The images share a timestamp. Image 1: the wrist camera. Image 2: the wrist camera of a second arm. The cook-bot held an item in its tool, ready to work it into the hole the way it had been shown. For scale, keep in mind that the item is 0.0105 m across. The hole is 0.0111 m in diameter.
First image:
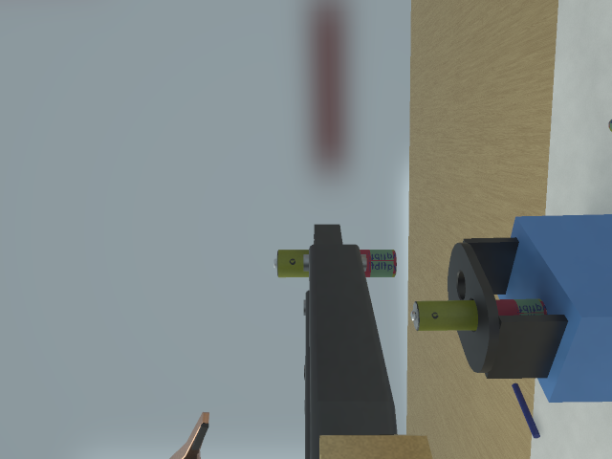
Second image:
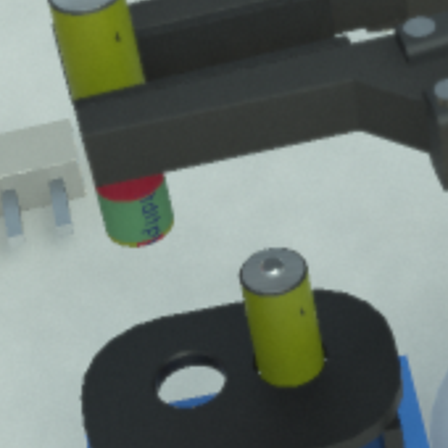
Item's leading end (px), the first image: (394,263)
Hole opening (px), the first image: (460,285)
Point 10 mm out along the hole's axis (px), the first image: (434,285)
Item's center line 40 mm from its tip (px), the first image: (288,263)
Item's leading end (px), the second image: (140,225)
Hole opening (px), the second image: (189,378)
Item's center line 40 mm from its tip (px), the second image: (90,13)
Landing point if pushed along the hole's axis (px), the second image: (169,338)
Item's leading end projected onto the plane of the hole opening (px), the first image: (462,261)
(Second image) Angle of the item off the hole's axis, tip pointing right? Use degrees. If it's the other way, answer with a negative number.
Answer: -1
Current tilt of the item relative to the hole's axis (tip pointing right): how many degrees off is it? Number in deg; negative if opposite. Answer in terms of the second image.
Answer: -1
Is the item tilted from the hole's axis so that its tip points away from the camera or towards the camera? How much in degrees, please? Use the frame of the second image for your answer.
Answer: Towards, 2 degrees
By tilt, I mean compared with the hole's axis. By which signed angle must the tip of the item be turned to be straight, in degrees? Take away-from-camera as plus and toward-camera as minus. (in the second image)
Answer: +2°
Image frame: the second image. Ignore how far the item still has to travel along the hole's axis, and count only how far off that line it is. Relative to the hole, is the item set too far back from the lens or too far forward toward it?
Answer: Too far back from the lens, 9.6 mm.
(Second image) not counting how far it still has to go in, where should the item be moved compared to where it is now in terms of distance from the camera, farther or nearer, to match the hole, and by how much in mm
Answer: nearer, 9.6 mm
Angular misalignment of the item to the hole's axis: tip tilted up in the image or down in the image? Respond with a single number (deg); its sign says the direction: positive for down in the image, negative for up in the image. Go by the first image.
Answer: 1
